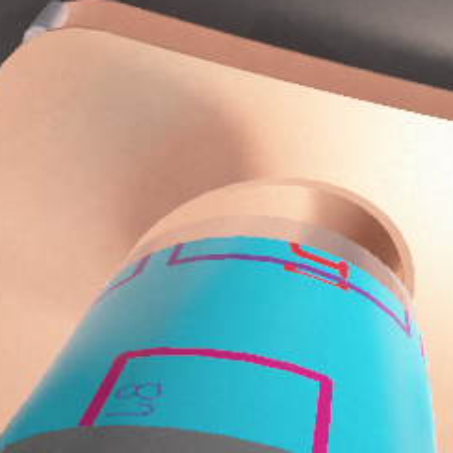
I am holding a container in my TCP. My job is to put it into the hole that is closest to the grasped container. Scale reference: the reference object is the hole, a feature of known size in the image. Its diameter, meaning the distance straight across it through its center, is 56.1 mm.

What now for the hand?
Tilt the container's rear end 14.4° right and 5.1° farther from the camera, pivoting on its leading end. Move the container 3.3 mm right and 11.5 mm farther from the camera. Then slide it straight in.
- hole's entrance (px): (266,312)
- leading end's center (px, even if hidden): (256,350)
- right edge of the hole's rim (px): (404,273)
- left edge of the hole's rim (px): (125,341)
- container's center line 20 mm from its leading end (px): (235,432)
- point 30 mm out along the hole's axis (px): (293,413)
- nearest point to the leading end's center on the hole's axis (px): (288,394)
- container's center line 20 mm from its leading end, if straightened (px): (274,435)
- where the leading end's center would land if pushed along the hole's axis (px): (238,270)
